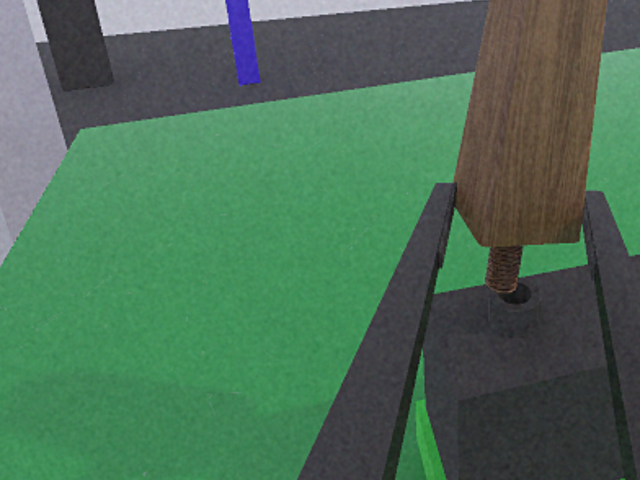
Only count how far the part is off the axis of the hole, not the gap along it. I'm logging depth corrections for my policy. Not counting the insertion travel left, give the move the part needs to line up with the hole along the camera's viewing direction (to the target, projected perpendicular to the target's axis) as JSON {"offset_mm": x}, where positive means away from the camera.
{"offset_mm": 3.9}
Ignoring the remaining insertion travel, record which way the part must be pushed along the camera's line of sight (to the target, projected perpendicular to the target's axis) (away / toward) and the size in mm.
Away, 3.9 mm
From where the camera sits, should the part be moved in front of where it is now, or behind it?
behind
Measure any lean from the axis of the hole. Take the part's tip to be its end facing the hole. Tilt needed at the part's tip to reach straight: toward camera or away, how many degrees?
Away, 4.7°
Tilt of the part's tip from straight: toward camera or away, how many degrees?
Toward, 4.7°
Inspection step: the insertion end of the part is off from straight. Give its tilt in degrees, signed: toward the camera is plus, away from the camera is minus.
4.7°
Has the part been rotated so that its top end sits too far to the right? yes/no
yes
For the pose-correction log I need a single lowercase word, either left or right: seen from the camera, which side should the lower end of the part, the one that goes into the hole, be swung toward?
right
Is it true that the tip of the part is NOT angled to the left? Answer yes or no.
no
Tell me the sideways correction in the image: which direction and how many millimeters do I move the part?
Right, 4.3 mm
